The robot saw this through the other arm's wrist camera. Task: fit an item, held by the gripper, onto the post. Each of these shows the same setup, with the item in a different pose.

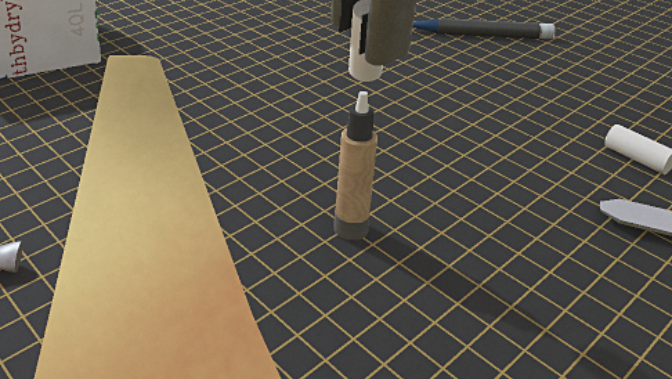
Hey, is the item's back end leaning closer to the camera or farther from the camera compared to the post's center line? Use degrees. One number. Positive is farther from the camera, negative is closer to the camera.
-17
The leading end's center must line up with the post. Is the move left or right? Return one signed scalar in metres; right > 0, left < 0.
0.0000
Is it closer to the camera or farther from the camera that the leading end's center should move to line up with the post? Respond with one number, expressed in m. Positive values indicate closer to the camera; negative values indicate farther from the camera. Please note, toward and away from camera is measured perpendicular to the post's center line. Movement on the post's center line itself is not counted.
+0.0001
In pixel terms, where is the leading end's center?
(365, 70)
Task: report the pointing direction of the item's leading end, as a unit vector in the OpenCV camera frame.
[0.03, 0.72, 0.69]

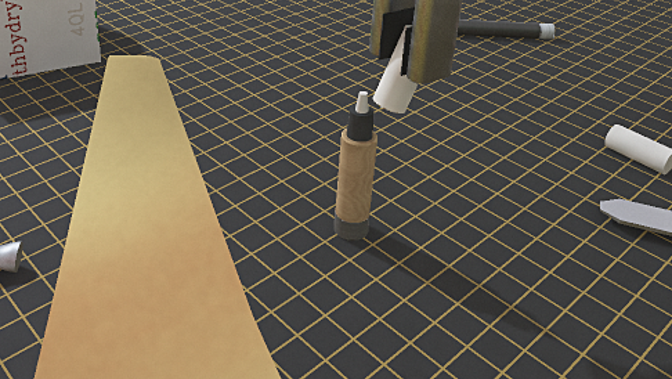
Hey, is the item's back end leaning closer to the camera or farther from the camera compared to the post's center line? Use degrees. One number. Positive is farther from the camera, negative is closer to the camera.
+13
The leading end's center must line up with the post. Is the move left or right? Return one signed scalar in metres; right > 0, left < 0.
-0.0099
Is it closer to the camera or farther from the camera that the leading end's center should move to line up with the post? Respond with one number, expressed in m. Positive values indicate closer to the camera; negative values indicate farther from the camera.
-0.0117
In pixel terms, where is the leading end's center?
(388, 105)
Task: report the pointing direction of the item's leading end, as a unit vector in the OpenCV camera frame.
[-0.35, 0.89, 0.28]

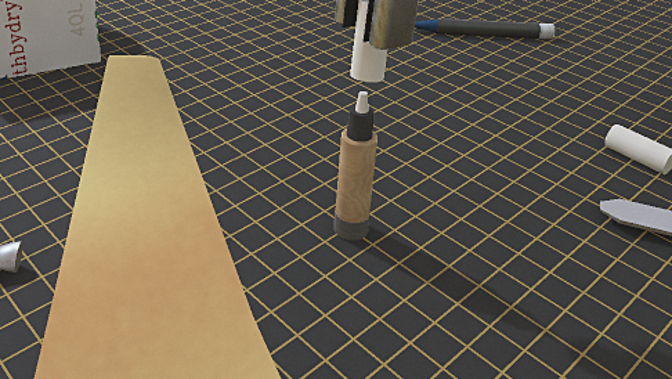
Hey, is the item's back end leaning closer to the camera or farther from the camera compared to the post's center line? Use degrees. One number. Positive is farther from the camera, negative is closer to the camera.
+10
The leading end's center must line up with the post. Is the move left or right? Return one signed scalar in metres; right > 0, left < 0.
-0.0008
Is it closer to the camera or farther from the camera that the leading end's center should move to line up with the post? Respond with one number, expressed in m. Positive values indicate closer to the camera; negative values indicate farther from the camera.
-0.0012
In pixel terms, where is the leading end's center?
(366, 76)
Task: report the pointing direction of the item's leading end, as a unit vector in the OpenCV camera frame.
[-0.07, 0.95, 0.30]

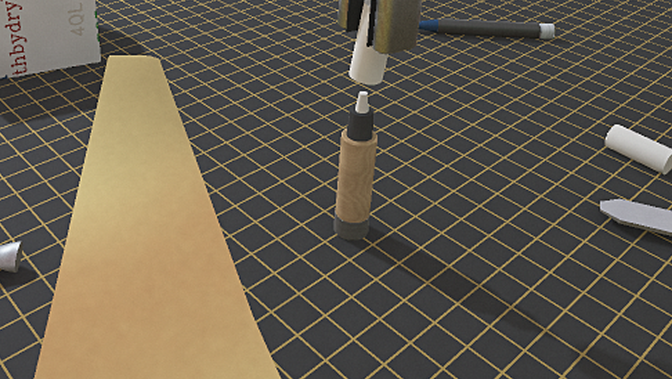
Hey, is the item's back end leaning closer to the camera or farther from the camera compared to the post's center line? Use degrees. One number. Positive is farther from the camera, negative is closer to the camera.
+2
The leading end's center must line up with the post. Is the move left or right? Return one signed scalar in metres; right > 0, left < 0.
-0.0002
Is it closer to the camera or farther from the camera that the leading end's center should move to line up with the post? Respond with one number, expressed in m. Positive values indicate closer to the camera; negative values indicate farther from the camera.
-0.0025
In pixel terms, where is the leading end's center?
(365, 77)
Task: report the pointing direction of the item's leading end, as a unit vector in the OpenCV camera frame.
[-0.14, 0.89, 0.44]

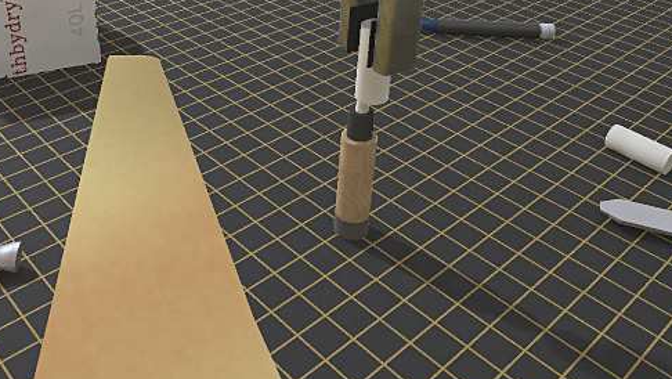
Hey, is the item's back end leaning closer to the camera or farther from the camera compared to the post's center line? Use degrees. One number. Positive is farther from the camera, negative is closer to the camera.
0
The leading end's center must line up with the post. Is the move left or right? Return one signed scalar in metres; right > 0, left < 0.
-0.0032
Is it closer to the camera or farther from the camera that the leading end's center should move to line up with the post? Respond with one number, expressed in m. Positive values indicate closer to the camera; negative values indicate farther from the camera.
-0.0028
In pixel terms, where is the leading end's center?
(371, 97)
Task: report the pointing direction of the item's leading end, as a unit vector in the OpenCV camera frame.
[-0.02, 0.89, 0.45]

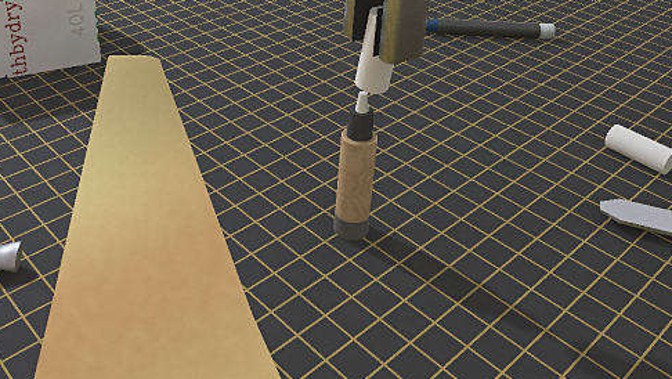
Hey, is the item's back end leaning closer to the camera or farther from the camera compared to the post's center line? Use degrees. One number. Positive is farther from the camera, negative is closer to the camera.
0
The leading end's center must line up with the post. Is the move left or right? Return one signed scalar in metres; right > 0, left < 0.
-0.0027
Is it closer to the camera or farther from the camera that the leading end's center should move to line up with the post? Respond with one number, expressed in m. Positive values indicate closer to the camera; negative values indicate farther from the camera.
-0.0033
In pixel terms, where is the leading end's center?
(371, 85)
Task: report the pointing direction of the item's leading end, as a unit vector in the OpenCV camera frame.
[-0.13, 0.88, 0.46]

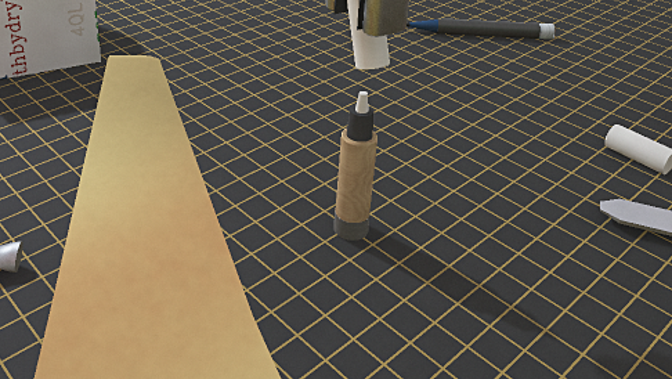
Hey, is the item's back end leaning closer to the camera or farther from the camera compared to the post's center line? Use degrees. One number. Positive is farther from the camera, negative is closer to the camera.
+17
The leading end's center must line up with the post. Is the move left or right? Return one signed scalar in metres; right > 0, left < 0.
-0.0026
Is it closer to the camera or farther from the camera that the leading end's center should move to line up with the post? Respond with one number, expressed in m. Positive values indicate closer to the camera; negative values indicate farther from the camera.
-0.0033
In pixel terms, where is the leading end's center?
(373, 66)
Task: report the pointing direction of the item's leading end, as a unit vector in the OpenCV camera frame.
[0.15, 0.98, 0.14]

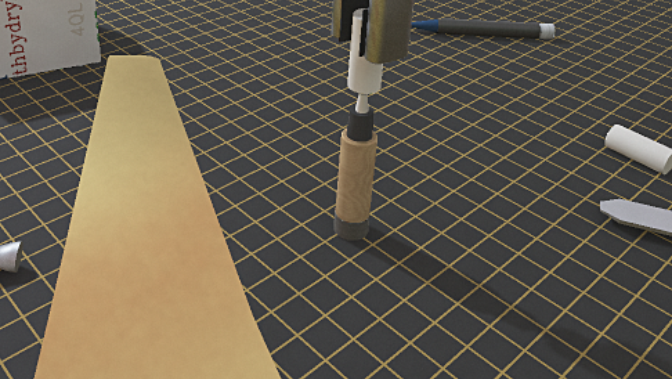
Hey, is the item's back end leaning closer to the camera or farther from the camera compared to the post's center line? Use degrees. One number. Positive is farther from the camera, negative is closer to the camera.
0
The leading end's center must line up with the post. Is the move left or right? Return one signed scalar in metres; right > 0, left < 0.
0.0000
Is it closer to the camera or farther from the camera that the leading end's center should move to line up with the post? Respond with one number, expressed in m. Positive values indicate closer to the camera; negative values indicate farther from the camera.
0.0000
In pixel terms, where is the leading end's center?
(364, 86)
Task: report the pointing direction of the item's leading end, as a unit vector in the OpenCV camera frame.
[-0.02, 0.89, 0.45]
